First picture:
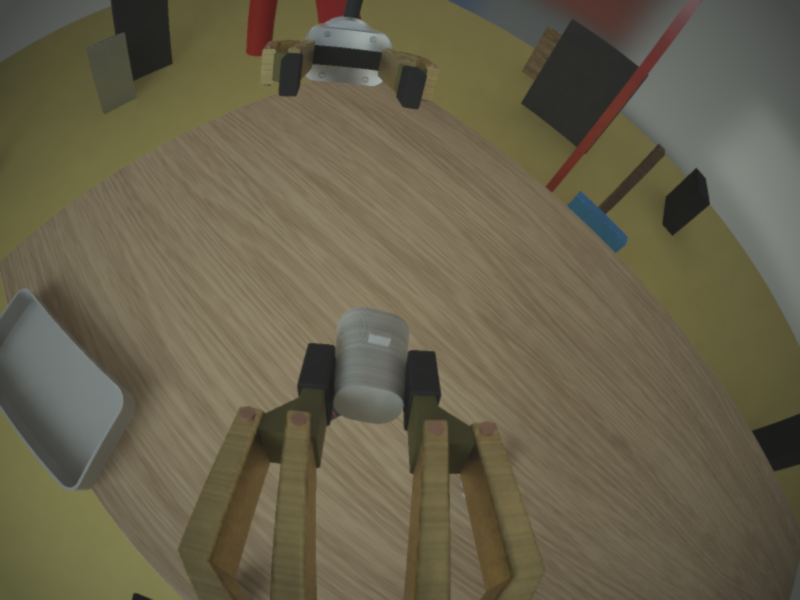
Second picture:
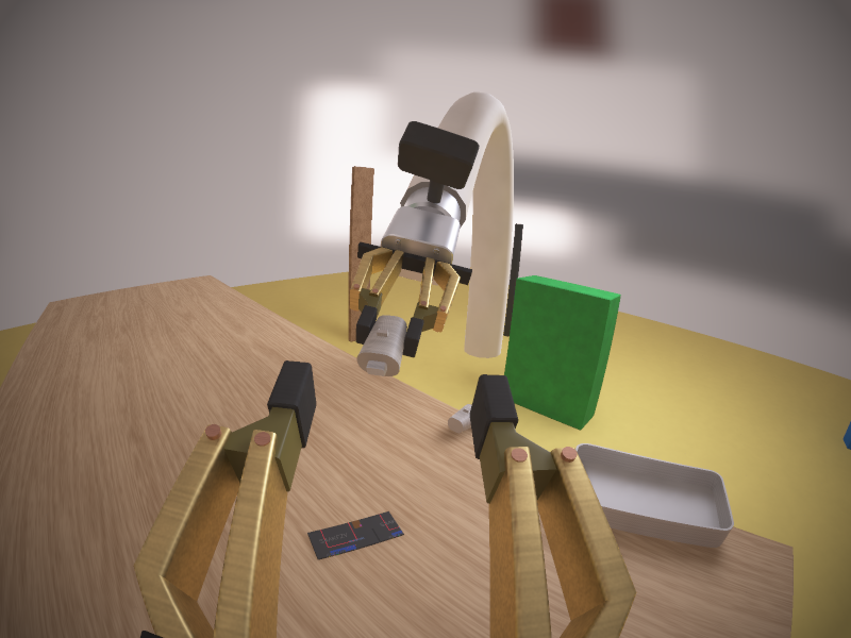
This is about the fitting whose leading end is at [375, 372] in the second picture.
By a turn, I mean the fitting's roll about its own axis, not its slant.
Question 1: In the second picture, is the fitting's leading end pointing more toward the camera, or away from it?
Toward
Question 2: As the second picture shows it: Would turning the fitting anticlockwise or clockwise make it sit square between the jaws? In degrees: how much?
Clockwise, 11.6 deg
